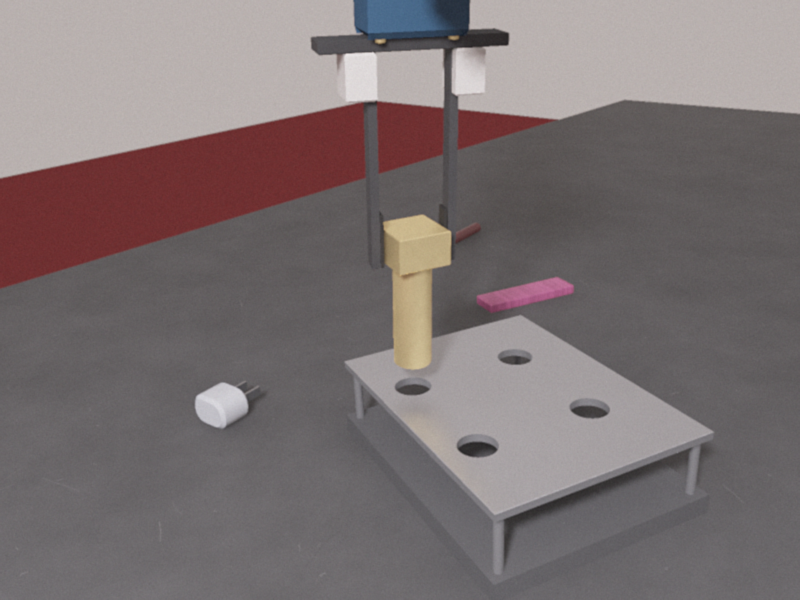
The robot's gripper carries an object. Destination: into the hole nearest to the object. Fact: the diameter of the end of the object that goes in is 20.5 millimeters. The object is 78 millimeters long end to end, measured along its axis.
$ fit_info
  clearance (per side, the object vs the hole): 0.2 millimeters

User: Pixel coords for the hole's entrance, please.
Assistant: (412, 386)
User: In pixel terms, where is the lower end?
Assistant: (412, 359)
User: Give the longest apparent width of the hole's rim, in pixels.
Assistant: 37
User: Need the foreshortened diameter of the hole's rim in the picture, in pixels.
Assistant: 18
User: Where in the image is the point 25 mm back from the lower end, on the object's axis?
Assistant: (412, 319)
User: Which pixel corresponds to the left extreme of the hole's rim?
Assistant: (394, 387)
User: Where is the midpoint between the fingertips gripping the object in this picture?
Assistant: (412, 261)
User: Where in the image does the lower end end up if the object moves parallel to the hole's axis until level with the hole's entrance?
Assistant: (413, 387)
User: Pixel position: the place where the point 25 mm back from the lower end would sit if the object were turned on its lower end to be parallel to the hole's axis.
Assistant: (410, 318)
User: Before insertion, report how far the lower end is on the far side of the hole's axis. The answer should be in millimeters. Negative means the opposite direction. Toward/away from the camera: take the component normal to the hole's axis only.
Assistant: -2
